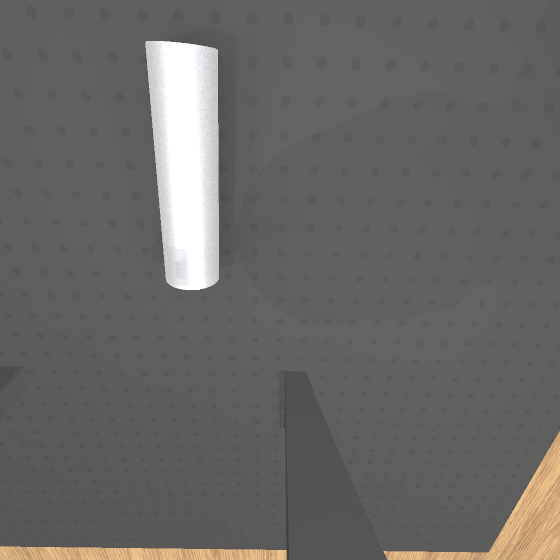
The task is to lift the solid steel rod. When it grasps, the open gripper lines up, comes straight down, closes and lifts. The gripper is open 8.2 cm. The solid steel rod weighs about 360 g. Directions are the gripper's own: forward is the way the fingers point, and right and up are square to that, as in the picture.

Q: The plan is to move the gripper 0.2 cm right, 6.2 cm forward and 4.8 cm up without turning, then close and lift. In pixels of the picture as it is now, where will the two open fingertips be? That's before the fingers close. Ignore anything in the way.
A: (90, 183) and (285, 187)

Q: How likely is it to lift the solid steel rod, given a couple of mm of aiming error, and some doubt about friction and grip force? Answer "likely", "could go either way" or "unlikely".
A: could go either way
